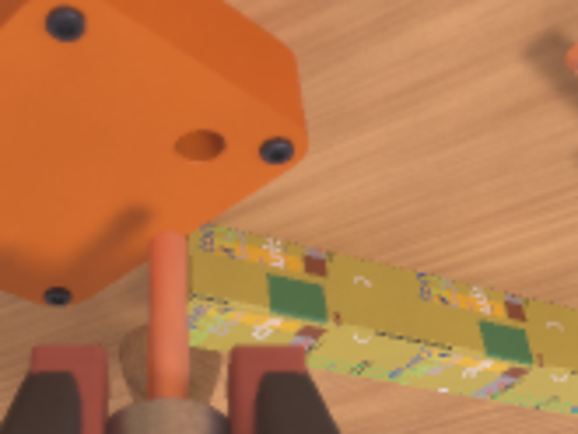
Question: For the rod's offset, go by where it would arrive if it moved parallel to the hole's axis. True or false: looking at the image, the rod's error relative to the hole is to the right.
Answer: False

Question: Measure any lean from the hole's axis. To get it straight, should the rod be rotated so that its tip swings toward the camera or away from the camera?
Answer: Toward the camera

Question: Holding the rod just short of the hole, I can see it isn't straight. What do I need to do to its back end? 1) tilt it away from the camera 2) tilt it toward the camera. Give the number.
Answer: 1

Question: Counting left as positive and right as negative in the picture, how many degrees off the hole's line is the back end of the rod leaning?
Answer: 2°

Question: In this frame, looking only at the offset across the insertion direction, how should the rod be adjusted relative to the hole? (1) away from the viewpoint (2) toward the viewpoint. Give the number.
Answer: 2

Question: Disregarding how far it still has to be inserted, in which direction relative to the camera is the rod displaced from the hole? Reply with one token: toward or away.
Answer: away
